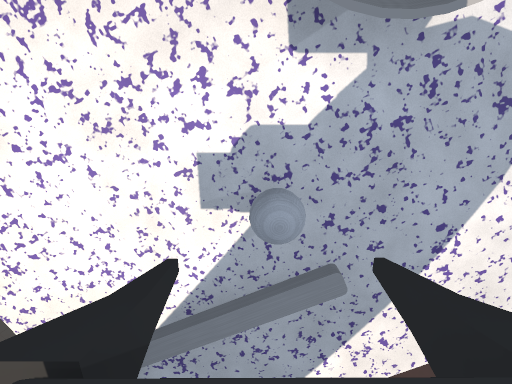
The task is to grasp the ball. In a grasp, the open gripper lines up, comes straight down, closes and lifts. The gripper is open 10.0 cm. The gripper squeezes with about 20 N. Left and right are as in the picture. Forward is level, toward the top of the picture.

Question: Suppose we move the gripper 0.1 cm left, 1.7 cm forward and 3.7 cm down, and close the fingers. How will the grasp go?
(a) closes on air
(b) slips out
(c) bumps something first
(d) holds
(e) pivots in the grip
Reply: d
